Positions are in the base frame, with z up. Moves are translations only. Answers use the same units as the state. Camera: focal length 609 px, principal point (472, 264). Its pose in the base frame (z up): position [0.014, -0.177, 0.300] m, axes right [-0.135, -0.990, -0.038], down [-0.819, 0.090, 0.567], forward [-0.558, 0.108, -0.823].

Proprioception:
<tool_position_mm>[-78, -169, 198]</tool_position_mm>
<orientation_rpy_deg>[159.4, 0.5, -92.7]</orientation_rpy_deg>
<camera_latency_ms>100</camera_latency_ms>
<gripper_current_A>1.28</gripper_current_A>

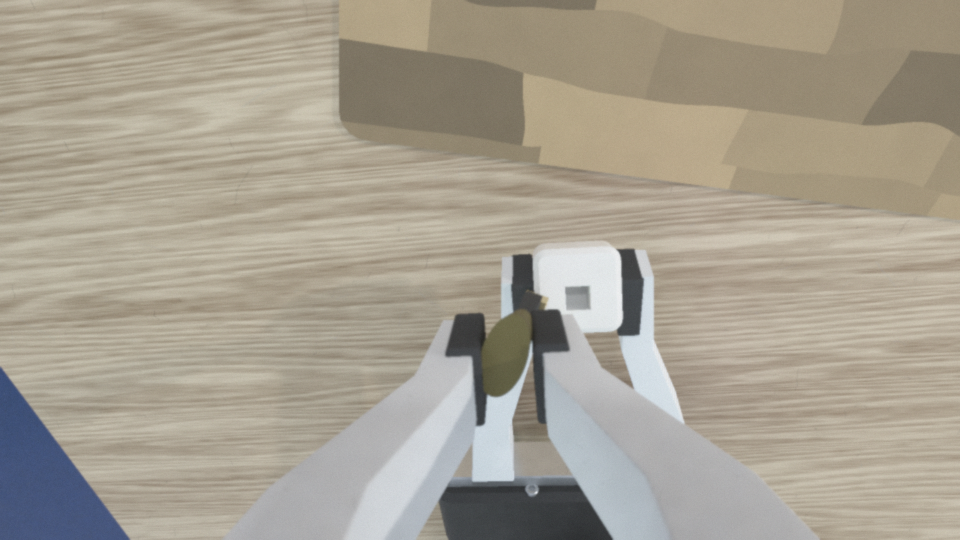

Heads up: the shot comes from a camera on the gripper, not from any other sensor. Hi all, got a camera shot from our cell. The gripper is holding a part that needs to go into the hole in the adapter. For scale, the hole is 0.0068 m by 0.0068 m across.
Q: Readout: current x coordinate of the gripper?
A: -78
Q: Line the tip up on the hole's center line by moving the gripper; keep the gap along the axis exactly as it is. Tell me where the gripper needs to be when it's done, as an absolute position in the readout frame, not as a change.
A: [-78, -181, 198]
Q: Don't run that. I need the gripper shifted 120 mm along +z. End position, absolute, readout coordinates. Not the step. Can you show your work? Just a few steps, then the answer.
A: Now at [-78, -169, 198]
Move by [0, 0, 120]
x: -78 + 0 = -78
y: -169 + 0 = -169
z: 198 + 120 = 318
Answer: [-78, -169, 318]
